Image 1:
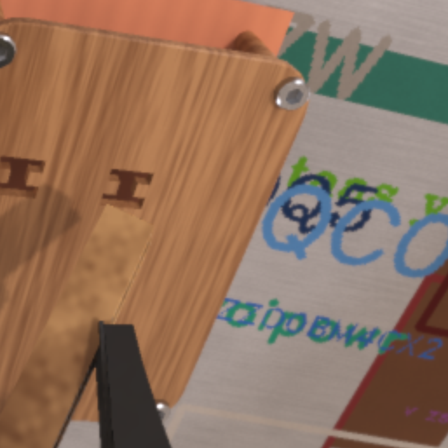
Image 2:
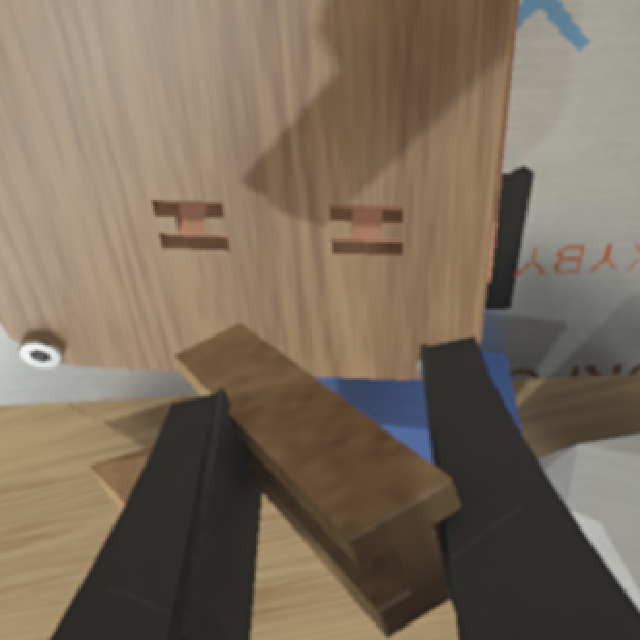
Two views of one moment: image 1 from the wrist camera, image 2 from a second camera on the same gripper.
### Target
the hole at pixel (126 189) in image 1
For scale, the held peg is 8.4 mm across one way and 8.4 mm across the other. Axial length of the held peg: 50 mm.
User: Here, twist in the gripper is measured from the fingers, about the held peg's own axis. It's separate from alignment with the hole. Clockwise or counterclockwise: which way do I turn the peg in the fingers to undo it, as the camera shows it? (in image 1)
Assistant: clockwise

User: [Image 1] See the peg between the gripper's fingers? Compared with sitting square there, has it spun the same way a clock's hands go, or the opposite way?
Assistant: It has spun the opposite way to a clock's hands, by 4°.

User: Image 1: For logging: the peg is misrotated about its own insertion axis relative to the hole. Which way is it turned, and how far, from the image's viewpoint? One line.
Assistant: counterclockwise 12 degrees

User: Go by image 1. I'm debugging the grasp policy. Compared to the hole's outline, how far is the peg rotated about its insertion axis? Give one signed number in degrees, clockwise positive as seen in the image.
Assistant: -12°

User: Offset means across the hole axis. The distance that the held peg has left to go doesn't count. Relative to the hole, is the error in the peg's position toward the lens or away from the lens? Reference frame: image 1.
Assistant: Toward the lens

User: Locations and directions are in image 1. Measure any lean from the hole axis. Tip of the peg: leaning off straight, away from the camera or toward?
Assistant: Toward

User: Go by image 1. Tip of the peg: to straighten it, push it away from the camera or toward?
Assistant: Away

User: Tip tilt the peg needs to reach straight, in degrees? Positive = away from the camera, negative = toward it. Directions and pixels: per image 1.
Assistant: +18°

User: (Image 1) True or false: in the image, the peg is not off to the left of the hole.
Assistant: False

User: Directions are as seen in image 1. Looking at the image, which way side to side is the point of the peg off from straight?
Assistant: Right

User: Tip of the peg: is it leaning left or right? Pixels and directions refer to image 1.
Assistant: Right.

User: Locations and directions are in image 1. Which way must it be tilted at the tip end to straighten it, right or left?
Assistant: left
